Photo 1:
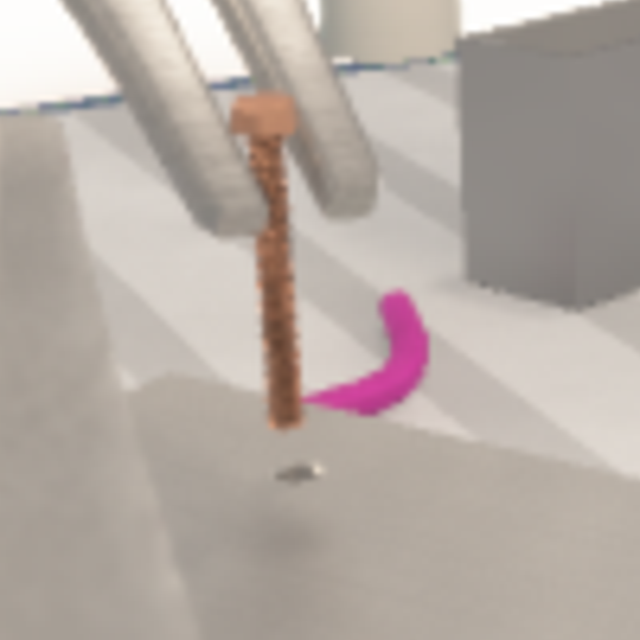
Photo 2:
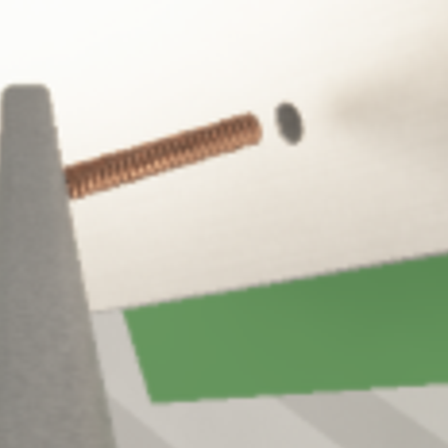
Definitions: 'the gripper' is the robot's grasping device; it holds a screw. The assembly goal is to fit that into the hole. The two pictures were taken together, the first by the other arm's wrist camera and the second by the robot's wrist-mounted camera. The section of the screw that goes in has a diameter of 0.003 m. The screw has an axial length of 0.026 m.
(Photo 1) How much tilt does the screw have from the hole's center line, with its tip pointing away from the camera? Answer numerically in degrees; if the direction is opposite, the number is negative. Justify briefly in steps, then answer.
Tip at (286, 424)
20 mm back along its center line: (268, 175)
If it were straight, that would be at (271, 175)
The difference has a component of 0.8 px further from the camera
At about 3.39 px/mm, that's 0.8 / 3.39 = 0.2 mm
Its back end leans asin(0.2 / 20) = 1° that way, so its tip points nearer to the camera
So: -1

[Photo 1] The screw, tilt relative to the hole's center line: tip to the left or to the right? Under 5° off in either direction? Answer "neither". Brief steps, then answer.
Tip at (286, 424)
20 mm back along its center line: (268, 175)
If it were straight, that would be at (271, 175)
The difference has a component of 3.6 px to the left
At about 13.3 px/mm, that's 3.6 / 13.3 = 0.3 mm
Its back end leans asin(0.3 / 20) = 1° that way, so its tip points to the right
So: neither
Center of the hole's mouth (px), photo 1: (297, 472)
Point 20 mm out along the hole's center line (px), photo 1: (283, 226)
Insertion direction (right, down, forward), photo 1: [0.08, 0.92, 0.38]
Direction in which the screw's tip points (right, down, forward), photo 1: [0.09, 0.92, 0.37]
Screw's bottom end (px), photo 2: (253, 128)
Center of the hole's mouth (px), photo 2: (288, 123)
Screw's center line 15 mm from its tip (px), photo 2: (103, 172)
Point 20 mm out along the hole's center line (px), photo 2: (90, 183)
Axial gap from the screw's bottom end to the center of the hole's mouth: 4.0 mm
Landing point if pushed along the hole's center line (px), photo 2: (290, 116)
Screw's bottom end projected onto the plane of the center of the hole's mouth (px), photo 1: (289, 472)
